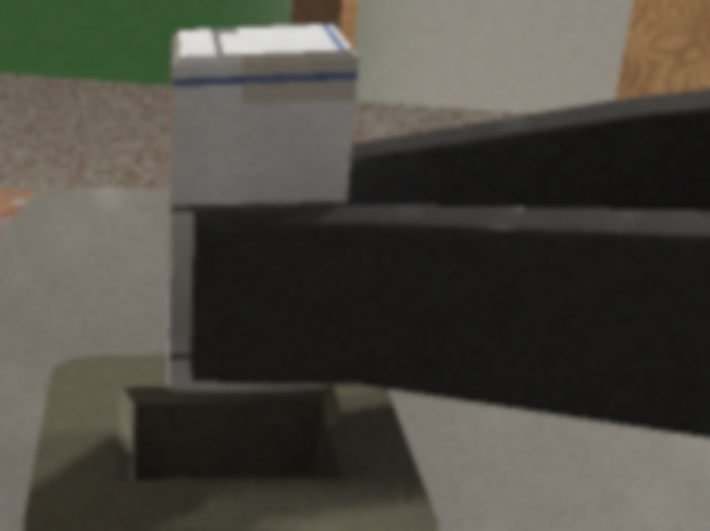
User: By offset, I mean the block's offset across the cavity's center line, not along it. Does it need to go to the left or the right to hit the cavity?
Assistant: left

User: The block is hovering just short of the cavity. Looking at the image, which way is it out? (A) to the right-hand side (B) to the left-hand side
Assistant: A

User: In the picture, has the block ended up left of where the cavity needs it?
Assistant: No
